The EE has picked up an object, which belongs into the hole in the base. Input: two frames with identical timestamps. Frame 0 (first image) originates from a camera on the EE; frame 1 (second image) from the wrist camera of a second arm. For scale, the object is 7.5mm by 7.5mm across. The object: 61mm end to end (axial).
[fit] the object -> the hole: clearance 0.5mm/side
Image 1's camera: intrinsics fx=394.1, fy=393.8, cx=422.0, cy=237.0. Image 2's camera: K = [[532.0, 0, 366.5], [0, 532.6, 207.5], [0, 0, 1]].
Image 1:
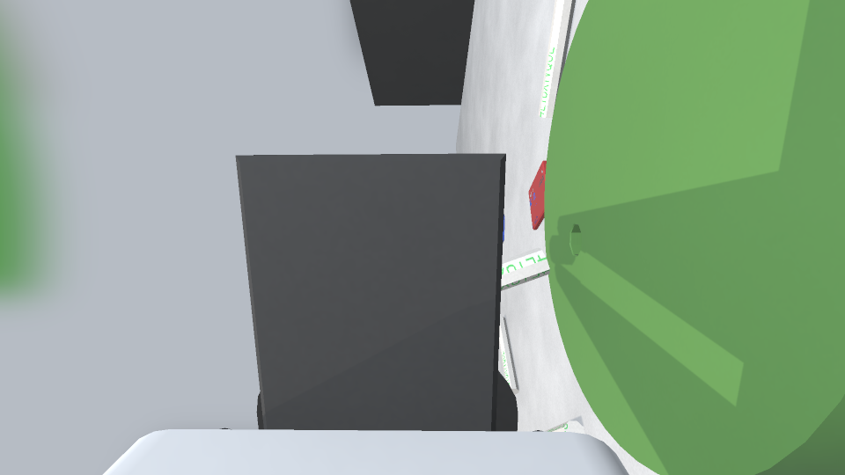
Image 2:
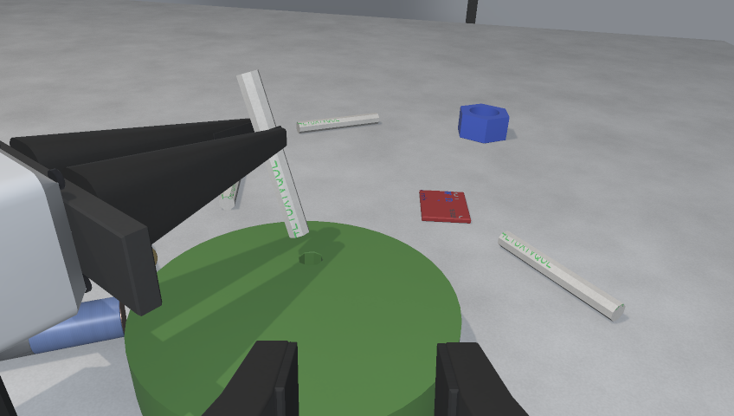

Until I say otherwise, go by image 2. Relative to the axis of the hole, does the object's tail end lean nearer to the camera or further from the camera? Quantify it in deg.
12° further
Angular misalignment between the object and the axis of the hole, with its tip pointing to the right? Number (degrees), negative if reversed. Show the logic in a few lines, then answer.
Tip at (299, 233)
50 mm back along its center line: (257, 103)
If it were straight, that would be at (295, 104)
The difference has a component of 40.0 px to the left
At about 2.97 px/mm, that's 40.0 / 2.97 = 13.5 mm
Its tail end leans asin(13.5 / 50) = 16° that way, so its tip points to the right
=> 16
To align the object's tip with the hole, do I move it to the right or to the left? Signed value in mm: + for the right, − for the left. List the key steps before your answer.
Tip at (299, 233), hole at (310, 258)
Gap along the axis ≈ 8.3 mm
Pushed straight in, it lands at (300, 252)
Its miss has a component of 10.5 px to the left
Scale that way ≈ 2.64 px/mm
Offset = 10.5 / 2.64 = 4.0 mm
=> 4.0
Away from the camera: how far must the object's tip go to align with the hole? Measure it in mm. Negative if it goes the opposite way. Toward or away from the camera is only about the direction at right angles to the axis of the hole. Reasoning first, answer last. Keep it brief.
Image 2: tip at (299, 233), hole at (310, 258)
Image 1: tip at (544, 260), hole at (575, 240)
Let g be the gap along the axis, d the offset away from image 2's camera, and s the offset to the right in image 2
s ≈ -4.0 mm
In image 2 it looks 9.5 mm out along the axis: 0.83 g + 0.55 d + 0.01 s = 9.5
In image 1 it looks 5.8 mm across the axis (down is positive): 0.53 d - 0.85 s = 5.8
Solving: g = 8.5 mm, d = 4.5 mm
=> -4.5
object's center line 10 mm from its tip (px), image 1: (510, 272)
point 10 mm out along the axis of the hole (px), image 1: (539, 240)
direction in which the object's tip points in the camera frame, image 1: [0.94, -0.34, -0.05]
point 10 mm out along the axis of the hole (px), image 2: (310, 235)
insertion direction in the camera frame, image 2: [-0.04, 0.88, 0.47]
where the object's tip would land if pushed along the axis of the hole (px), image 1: (573, 260)
